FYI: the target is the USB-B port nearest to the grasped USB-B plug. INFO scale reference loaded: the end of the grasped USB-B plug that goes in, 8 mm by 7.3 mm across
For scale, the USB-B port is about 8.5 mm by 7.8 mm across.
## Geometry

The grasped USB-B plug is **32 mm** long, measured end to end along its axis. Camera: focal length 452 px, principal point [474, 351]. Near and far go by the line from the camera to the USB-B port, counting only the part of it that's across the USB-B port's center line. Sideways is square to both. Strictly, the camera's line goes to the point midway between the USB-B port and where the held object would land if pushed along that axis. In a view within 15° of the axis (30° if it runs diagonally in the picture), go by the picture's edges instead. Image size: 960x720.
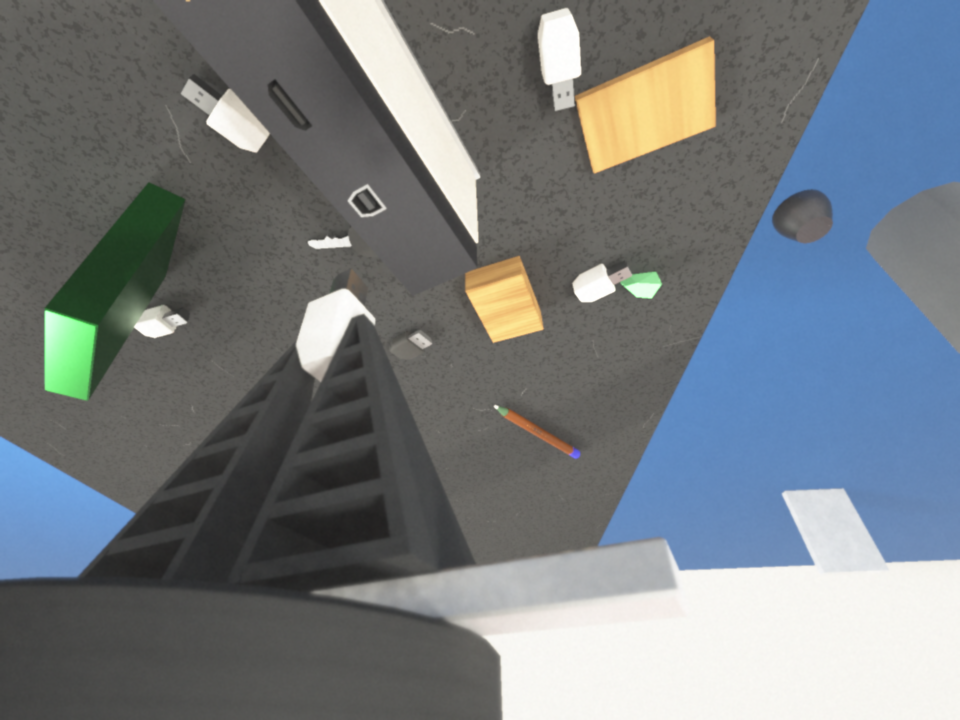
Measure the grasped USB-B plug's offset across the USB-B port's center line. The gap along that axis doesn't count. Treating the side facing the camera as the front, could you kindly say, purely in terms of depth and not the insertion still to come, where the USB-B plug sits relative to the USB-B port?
Behind it
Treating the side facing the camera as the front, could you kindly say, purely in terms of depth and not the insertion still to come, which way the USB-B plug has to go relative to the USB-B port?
Toward the front
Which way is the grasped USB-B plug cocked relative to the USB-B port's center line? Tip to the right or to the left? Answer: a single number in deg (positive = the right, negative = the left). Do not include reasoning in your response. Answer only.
0
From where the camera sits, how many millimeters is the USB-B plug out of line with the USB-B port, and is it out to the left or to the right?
0.6 mm, to the right
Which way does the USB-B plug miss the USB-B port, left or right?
right
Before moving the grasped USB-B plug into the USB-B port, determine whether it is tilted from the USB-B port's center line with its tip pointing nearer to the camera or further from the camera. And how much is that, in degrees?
0°
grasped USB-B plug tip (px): [349, 281]
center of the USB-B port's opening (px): [365, 202]
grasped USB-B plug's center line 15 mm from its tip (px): [340, 319]
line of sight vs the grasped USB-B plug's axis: 43°
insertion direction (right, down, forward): [-0.02, -0.77, 0.64]
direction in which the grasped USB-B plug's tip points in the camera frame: [-0.02, -0.77, 0.64]
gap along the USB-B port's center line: 36.5 mm
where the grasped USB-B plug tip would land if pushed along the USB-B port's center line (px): [366, 210]
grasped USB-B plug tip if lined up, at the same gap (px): [349, 274]
